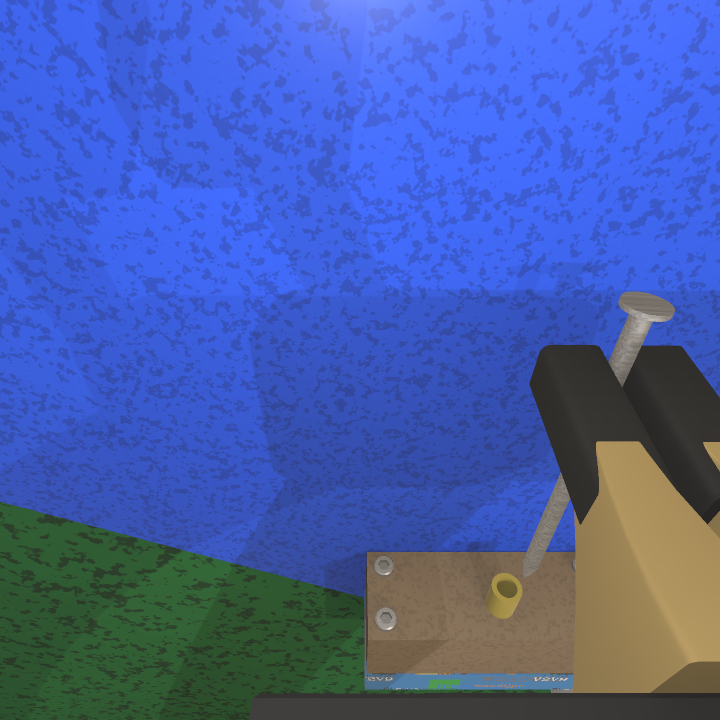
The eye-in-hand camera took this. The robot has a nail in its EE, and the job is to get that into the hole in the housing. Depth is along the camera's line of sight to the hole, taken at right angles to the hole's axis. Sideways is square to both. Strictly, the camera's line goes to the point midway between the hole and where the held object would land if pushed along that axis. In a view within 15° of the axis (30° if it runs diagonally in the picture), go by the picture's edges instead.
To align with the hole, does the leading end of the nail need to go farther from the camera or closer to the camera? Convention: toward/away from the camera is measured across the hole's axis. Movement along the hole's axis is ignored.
farther
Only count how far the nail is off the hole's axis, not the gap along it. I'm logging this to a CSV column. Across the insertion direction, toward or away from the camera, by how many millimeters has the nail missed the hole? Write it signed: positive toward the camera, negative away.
11.3
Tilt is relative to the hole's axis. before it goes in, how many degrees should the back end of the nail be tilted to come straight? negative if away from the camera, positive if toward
+6°
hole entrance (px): (507, 587)
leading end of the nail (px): (524, 577)
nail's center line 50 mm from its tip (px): (592, 425)
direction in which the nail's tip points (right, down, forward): [-0.06, 0.81, 0.58]
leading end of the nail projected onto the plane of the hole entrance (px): (501, 626)
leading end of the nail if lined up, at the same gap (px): (529, 535)
